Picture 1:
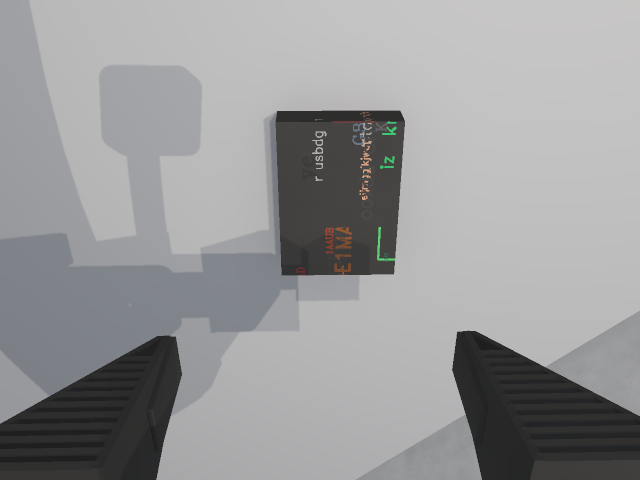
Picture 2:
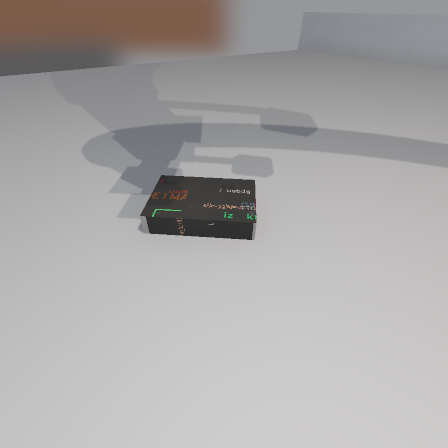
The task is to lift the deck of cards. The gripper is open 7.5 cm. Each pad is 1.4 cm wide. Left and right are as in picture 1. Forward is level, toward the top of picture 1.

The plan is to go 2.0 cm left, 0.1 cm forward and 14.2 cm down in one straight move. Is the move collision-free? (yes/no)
yes
